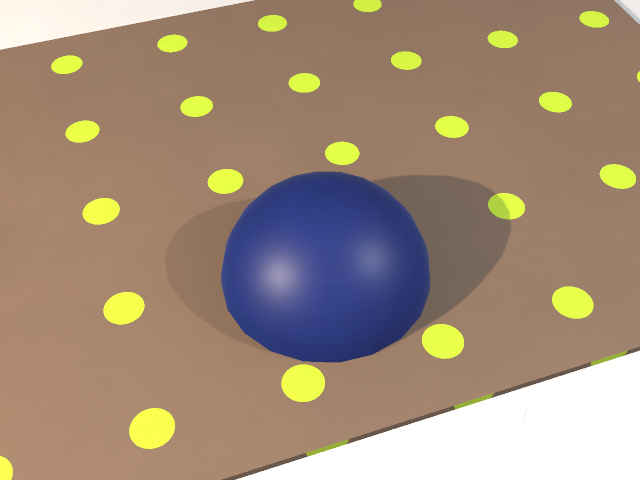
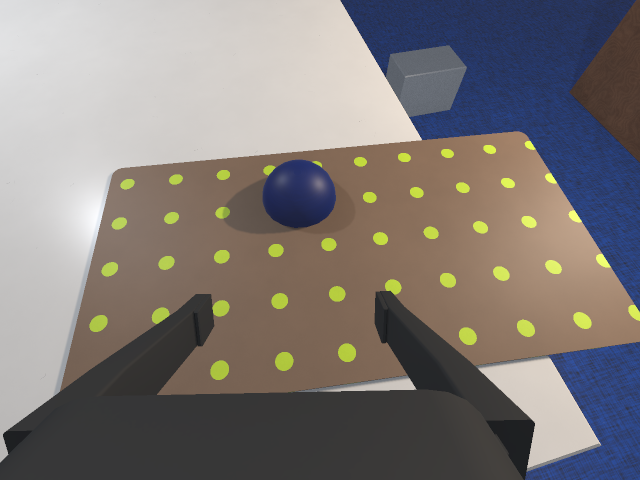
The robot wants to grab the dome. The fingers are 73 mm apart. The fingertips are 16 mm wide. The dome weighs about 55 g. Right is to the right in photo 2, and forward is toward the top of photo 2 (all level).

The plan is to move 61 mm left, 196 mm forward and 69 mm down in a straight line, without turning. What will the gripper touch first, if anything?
Nothing
